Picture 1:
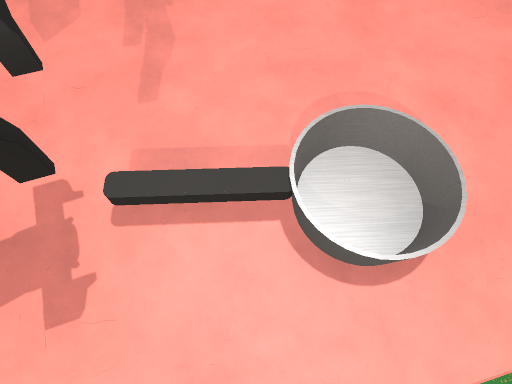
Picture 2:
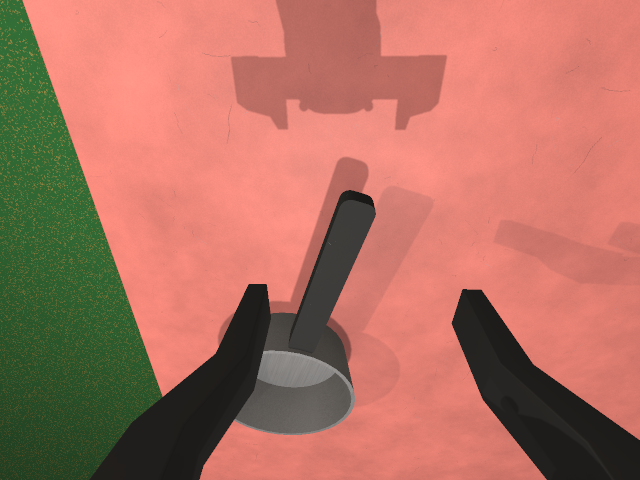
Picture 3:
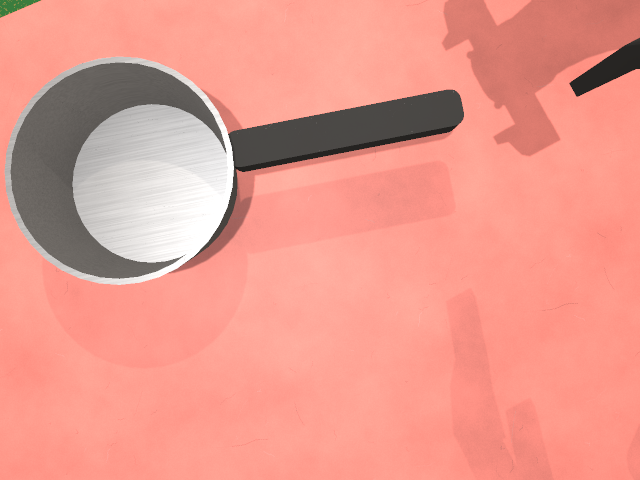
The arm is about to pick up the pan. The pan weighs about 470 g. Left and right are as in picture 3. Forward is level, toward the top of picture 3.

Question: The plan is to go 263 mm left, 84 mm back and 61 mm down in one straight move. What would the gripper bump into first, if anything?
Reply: Nothing
